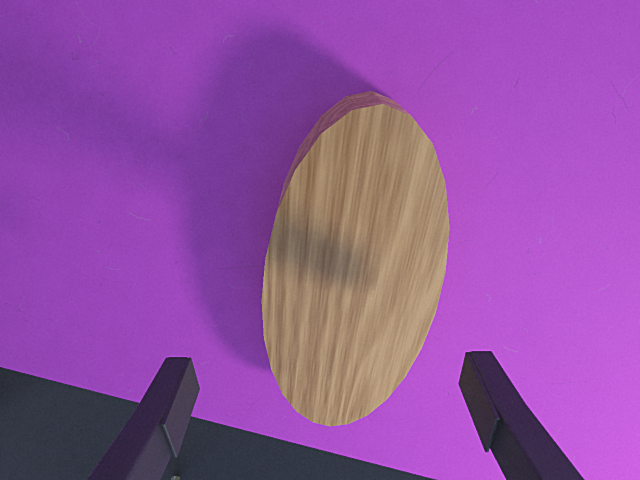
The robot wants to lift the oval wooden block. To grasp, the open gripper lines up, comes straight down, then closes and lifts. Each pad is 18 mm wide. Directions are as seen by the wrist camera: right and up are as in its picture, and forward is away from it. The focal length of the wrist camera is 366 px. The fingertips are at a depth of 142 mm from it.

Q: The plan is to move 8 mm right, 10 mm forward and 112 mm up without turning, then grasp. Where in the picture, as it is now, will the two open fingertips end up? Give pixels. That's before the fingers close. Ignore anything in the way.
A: (222, 96) and (471, 89)

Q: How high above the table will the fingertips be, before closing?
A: 7 mm

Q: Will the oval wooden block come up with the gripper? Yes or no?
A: No

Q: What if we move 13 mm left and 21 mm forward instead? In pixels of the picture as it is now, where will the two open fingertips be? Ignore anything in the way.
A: (182, 356) and (414, 351)

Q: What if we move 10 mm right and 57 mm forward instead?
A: (250, 335) and (440, 331)

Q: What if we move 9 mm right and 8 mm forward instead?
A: (225, 365) and (476, 361)
